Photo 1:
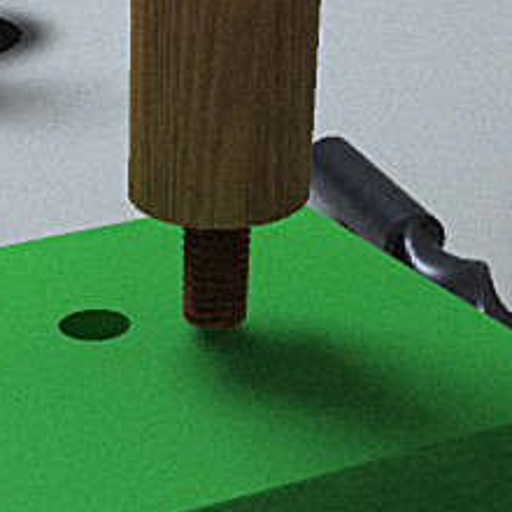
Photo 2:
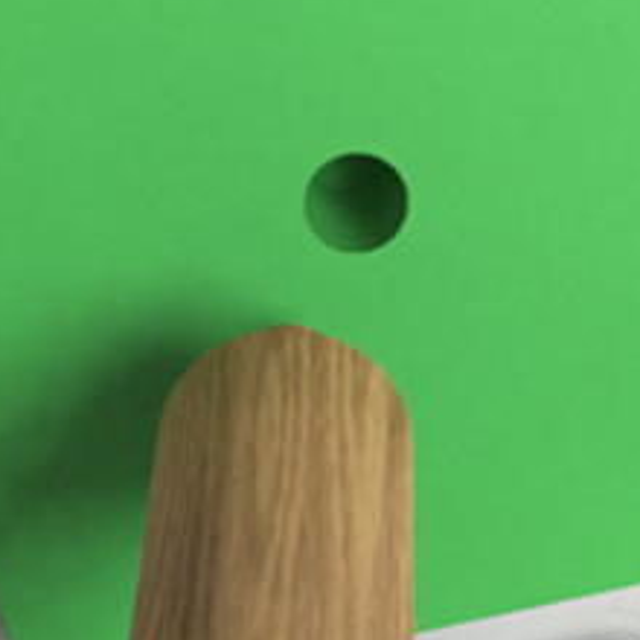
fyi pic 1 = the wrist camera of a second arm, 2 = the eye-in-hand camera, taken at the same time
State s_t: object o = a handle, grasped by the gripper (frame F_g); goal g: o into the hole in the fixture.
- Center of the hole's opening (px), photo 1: (94, 324)
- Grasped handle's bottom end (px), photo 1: (214, 315)
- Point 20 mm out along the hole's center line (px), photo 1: (91, 200)
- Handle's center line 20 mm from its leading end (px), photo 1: (218, 188)
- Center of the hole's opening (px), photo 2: (356, 203)
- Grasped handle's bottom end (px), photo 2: (290, 363)
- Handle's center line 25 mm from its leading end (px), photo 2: (283, 471)
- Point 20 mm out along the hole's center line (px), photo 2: (364, 277)
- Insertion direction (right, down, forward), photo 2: [0.00, -0.53, 0.85]
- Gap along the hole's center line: 3 mm
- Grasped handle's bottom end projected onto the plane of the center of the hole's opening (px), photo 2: (290, 352)
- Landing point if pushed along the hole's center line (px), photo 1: (213, 332)

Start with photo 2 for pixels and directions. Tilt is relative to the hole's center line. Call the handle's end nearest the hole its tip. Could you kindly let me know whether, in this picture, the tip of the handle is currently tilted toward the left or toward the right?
The tip is tilted toward the right.

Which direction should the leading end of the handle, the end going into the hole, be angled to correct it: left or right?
left

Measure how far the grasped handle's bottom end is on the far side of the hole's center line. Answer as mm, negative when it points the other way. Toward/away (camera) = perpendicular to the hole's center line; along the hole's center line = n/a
16

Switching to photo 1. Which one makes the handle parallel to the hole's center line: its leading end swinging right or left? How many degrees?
0.5 deg right
